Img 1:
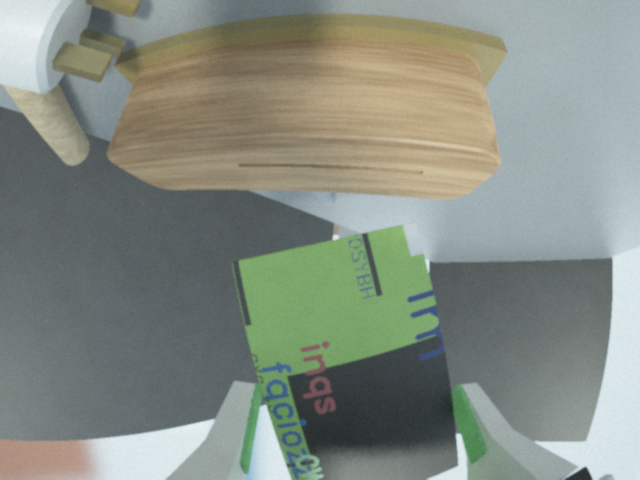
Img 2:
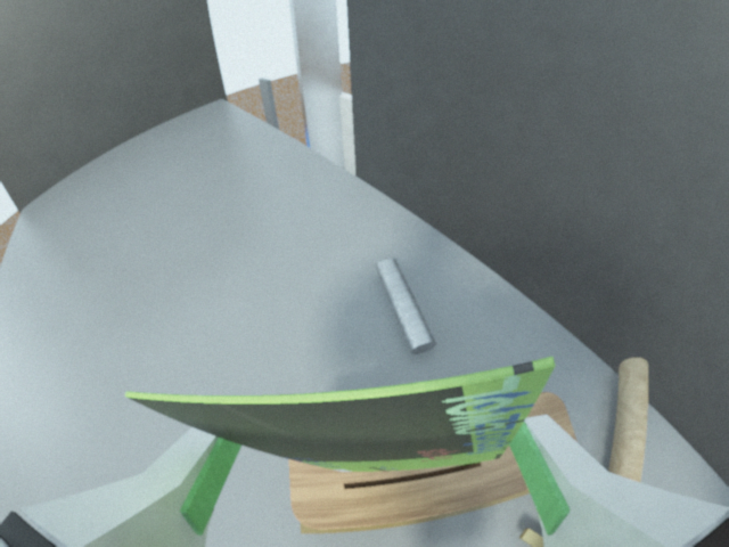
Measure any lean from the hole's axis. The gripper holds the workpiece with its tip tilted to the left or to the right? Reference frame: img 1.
The tip is tilted to the left.

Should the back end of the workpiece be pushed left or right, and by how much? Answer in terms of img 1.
Left, 17.3°

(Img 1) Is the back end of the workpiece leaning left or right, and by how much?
Right, 17.3°

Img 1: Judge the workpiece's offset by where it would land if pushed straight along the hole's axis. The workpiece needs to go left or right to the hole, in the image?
Left

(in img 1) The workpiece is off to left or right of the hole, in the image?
Right

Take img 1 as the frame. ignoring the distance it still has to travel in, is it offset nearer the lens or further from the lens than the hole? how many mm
further from the lens, 1.7 mm

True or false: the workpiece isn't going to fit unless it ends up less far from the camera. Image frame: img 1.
True
